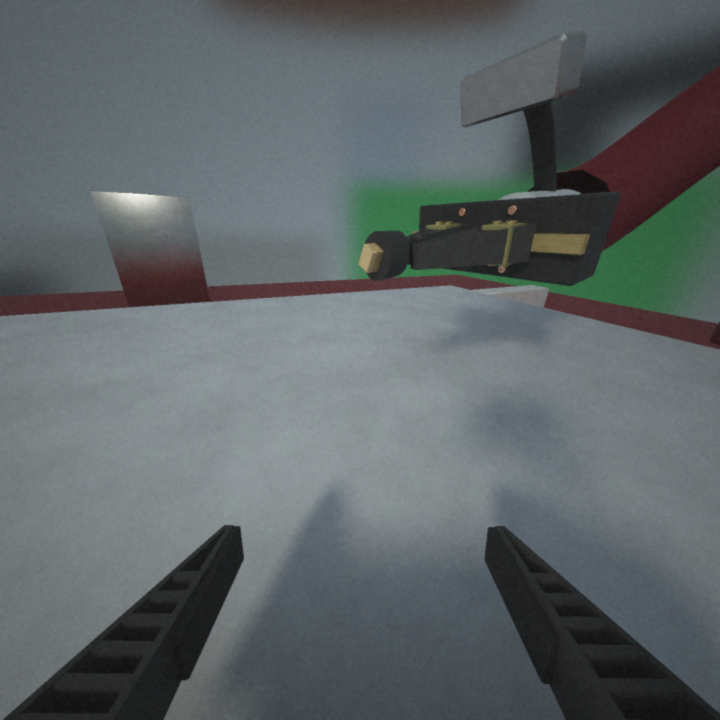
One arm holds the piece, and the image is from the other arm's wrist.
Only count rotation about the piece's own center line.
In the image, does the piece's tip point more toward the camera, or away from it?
Toward
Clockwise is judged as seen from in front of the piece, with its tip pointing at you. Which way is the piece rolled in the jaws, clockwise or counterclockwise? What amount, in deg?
28° clockwise
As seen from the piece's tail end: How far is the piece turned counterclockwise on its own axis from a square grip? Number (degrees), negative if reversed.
28
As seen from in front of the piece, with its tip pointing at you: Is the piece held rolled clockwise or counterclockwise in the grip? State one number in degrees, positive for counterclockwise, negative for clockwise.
-28
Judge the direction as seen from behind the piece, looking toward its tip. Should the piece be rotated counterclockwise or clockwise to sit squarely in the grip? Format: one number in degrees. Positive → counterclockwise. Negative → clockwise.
-28
